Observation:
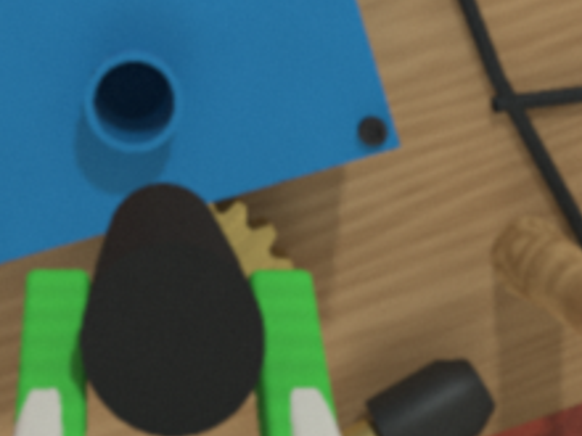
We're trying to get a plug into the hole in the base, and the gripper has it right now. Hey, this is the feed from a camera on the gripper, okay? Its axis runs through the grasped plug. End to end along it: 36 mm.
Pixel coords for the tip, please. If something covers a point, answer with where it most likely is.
[163, 241]
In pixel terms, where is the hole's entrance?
[134, 102]
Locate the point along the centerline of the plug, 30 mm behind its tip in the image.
[170, 317]
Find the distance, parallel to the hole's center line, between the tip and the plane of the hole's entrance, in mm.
Unclear when looking along the axis: probably 63 to 86 mm. A look from the side would settle it.
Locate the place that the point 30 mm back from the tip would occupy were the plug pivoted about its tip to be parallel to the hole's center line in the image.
[175, 321]
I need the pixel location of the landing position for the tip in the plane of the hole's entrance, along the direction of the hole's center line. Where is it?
[149, 143]
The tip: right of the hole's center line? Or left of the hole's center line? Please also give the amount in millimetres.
Right, 3.3 mm
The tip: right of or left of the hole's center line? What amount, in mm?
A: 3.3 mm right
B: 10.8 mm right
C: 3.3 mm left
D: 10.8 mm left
A
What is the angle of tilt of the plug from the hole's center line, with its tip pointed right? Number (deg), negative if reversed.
1
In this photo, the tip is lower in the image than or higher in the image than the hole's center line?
Lower
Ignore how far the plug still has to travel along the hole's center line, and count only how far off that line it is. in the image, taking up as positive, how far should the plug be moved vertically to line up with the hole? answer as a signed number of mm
+8.8 mm
